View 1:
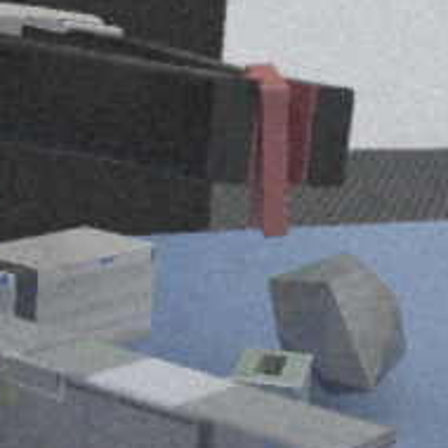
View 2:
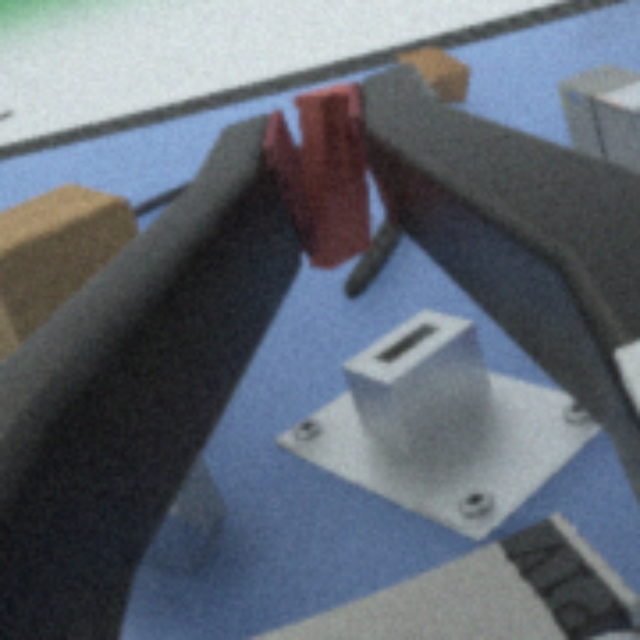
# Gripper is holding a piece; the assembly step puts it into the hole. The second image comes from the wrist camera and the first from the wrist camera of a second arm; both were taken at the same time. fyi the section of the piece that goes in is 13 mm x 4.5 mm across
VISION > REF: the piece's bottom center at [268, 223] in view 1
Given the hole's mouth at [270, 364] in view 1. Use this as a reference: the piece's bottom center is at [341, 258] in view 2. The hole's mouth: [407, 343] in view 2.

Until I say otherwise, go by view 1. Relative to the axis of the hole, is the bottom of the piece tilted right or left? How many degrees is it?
right, 5 deg
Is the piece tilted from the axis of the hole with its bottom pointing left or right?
right
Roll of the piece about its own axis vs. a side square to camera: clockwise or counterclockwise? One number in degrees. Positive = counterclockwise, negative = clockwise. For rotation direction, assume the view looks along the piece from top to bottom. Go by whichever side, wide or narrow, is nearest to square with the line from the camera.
12
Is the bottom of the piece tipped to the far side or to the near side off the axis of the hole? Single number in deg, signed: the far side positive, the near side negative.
13
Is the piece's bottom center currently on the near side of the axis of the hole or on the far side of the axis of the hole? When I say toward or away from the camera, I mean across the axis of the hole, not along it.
far side
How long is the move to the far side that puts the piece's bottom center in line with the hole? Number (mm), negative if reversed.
-11.1
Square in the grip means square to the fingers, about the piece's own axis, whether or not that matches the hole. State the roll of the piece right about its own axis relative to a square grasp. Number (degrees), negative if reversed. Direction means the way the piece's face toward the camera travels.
-29
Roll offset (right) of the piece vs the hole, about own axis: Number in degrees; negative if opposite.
20
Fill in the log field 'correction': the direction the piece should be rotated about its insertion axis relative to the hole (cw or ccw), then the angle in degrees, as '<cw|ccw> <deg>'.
cw 20
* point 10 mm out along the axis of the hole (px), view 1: [275, 313]
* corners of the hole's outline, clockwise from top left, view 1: [263, 353], [288, 357], [279, 376], [253, 373]
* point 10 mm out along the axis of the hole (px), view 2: [393, 297]
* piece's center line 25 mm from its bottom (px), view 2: [332, 111]
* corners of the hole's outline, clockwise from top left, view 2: [372, 358], [423, 323], [441, 327], [390, 364]
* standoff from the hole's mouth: 24.4 mm
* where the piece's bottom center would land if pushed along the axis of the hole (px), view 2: [380, 377]
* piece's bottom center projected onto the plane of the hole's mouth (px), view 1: [257, 347]
